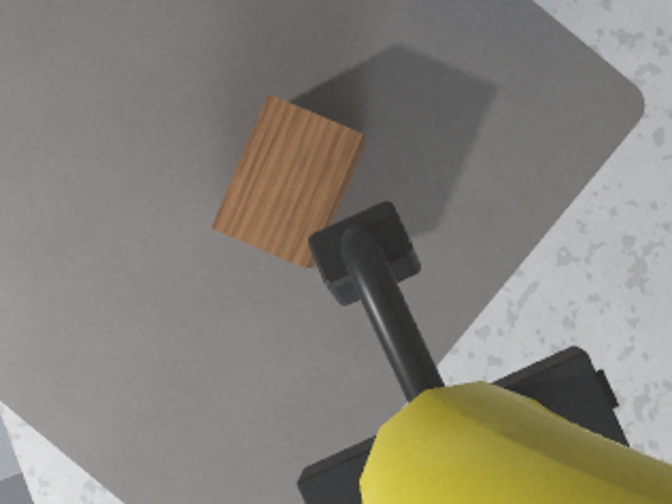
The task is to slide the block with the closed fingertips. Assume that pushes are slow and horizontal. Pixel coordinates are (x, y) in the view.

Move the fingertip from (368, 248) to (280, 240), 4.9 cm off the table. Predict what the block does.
It slides, and turns clockwise by about 30° (seen from above).
